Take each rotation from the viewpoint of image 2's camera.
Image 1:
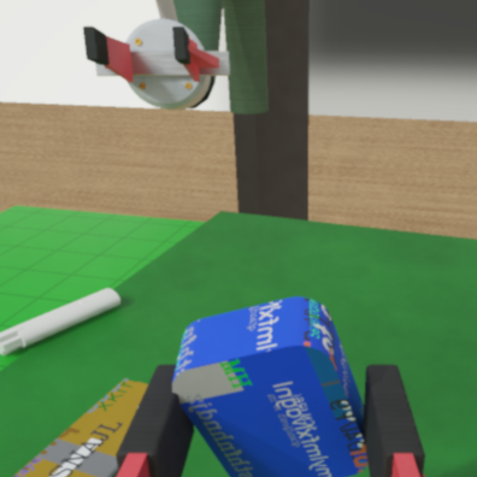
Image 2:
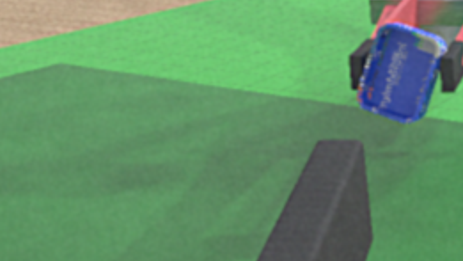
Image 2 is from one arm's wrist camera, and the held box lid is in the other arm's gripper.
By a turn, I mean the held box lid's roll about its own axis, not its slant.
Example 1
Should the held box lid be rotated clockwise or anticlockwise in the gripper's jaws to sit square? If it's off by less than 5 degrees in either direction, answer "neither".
Anticlockwise
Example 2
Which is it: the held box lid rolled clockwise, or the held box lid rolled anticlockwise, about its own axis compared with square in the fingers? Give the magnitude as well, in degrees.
17 degrees clockwise
